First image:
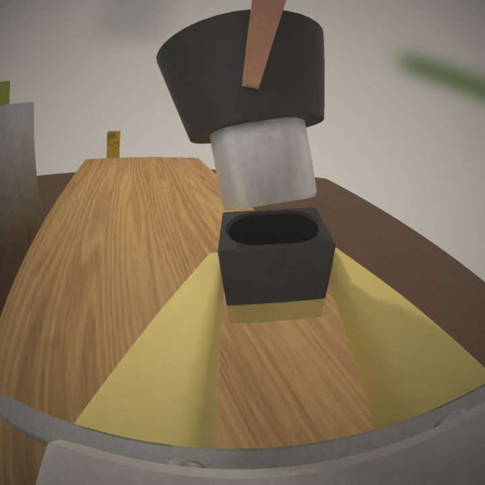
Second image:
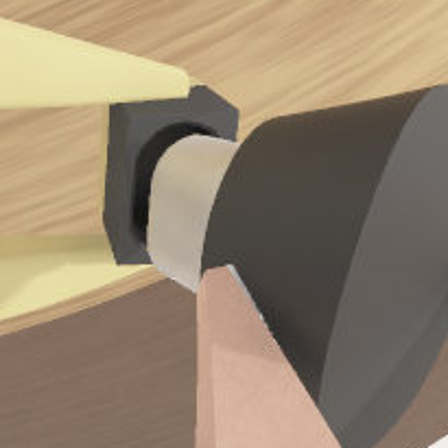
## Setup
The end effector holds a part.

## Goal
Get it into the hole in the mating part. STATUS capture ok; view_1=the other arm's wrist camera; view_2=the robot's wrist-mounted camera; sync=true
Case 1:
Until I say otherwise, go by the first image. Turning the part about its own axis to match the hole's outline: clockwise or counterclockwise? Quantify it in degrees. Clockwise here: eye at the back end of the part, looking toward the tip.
Counterclockwise, 1.6 degrees
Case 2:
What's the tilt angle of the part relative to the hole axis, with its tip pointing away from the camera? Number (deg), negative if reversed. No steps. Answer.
-21.3
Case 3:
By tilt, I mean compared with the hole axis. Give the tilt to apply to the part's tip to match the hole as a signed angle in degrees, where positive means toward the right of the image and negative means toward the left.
-8.4°
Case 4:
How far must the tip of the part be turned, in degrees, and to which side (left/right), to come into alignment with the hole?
8.4 degrees, left
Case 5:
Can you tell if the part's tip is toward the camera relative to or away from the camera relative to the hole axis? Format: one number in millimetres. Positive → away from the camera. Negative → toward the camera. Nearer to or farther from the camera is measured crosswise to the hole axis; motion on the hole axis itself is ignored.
-1.7
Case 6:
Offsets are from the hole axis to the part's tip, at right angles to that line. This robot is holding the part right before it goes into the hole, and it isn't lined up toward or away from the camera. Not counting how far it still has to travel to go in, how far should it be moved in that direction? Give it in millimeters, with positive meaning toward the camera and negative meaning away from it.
-1.7 mm
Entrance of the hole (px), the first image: [273, 225]
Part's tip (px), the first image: [270, 202]
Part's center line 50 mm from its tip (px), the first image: [243, 58]
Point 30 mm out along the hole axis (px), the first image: [272, 137]
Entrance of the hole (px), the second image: [179, 192]
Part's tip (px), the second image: [184, 205]
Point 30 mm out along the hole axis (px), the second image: [221, 256]
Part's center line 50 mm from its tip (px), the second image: [383, 280]
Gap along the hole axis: 9.8 mm
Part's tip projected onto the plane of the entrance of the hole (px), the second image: [173, 187]
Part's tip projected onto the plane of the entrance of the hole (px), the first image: [270, 228]
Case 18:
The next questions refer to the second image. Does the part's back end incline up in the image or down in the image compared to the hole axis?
Up
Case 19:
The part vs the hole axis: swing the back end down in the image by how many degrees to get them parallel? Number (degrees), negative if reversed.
6.6
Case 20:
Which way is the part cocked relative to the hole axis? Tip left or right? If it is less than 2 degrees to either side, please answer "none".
Left
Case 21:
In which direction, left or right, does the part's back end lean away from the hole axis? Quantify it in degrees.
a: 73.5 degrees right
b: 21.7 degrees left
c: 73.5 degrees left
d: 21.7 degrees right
d
